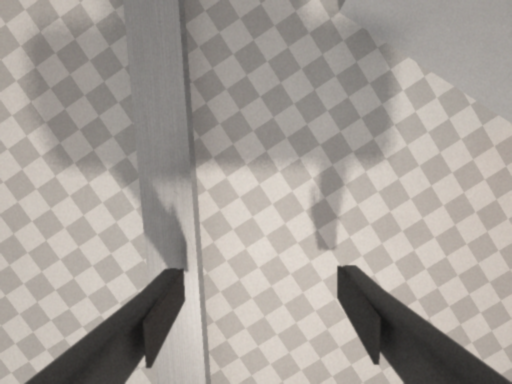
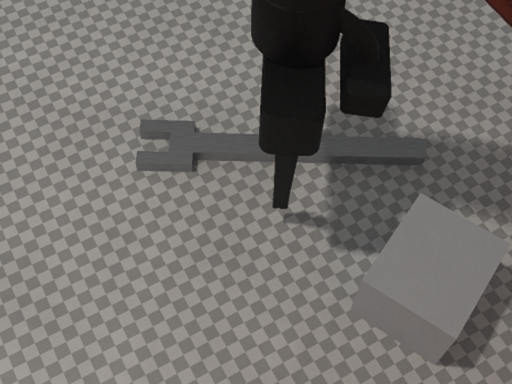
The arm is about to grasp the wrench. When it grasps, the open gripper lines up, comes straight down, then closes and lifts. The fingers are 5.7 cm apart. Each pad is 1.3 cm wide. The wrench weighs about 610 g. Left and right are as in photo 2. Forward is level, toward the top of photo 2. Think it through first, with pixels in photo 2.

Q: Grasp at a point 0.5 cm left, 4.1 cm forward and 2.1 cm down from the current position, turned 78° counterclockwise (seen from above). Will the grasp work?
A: Open fingertips: [243, 137] and [304, 151]
Their height above the table: 0.6 cm
Way in: a finger hits the wrench at [304, 153].
Answer: No
